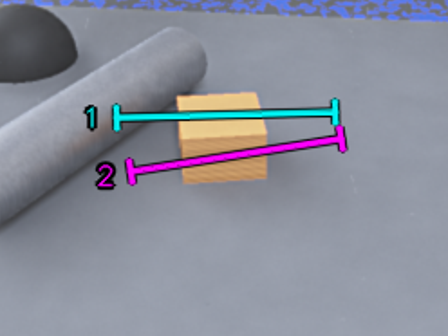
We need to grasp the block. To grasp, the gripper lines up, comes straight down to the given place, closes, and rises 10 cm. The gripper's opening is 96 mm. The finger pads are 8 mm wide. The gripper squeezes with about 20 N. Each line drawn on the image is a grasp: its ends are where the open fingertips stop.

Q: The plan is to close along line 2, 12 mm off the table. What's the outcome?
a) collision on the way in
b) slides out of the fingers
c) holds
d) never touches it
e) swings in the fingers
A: c
